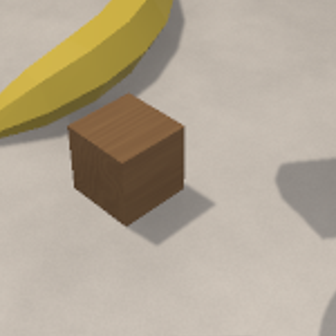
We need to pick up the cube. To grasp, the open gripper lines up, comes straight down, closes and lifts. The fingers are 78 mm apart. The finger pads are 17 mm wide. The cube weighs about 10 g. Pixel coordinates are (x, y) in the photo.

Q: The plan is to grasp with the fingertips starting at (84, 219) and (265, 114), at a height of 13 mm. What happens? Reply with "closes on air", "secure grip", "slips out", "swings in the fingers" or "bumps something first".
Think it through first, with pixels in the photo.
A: Way in: clear.
The fingers overlap it by 13 mm from their tips.
Width at the pads: 26 mm
Once gripped, the pads press on it head-on.
Weight: about 10 g
Center of mass: (127, 158), 11 mm horizontally from the middle of where it's gripped
The pads can hold that.
Answer: secure grip
